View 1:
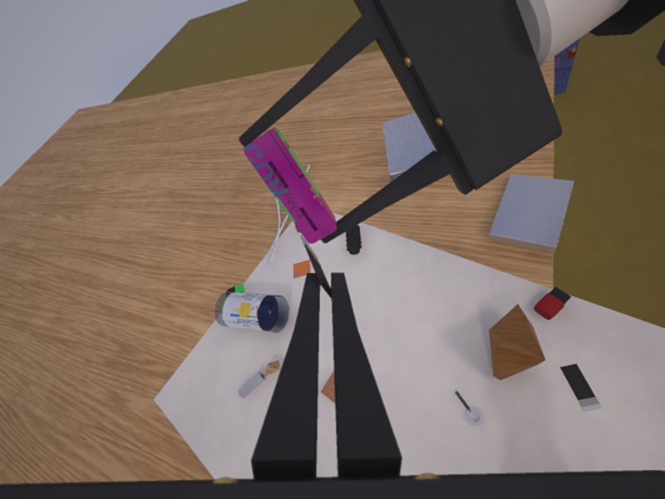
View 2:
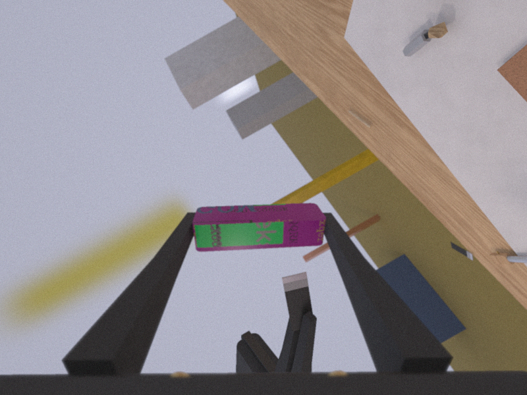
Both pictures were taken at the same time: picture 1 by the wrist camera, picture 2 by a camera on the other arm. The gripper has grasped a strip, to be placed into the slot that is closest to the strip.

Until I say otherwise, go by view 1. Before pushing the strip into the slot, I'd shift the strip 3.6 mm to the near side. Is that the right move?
Not yet. Swing the strip's back end 13° left and 4° to the near side, pivoting on its tip. Turn it 2° counterclockwise, as seen from its back end. Then make that move, and push it straight in.
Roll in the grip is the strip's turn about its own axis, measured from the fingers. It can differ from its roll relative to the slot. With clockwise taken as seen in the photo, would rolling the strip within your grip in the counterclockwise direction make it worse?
Yes
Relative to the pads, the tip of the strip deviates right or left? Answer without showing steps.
left
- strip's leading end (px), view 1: (308, 246)
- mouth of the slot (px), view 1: (308, 219)
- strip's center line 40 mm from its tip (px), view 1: (328, 292)
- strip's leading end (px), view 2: (294, 275)
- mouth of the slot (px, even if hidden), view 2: (292, 235)
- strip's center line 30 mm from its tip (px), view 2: (300, 314)
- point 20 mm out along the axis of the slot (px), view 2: (290, 263)
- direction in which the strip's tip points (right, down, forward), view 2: [-0.18, -0.94, -0.28]
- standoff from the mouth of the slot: 30.2 mm
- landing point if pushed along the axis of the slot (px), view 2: (297, 233)
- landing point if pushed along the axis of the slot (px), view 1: (309, 225)
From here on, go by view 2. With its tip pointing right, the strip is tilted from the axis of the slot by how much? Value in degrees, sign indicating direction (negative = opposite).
-12
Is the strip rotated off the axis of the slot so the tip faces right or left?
left
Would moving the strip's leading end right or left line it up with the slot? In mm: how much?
left, 2.7 mm
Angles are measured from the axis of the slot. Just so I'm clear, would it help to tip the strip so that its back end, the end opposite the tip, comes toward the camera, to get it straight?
No
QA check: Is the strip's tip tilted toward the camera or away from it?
The tip is tilted 6° away from the camera.
